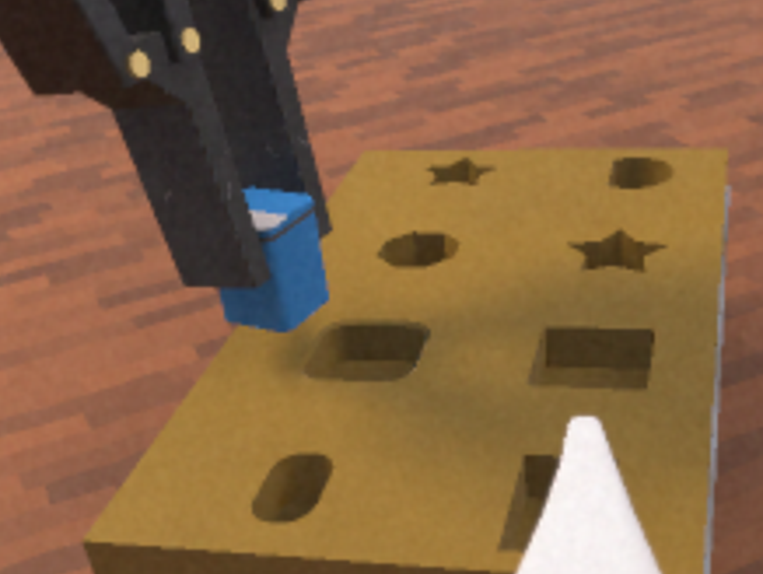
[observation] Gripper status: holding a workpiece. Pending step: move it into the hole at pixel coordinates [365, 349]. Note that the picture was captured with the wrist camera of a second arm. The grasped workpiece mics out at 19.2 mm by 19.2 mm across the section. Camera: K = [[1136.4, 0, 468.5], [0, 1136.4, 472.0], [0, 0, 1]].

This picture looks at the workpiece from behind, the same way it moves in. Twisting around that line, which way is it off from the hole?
Clockwise.
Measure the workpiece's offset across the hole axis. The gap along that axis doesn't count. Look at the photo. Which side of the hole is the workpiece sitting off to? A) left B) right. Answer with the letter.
A
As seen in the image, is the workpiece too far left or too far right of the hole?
Too far left
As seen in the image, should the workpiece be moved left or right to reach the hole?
Right
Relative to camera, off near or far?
Far
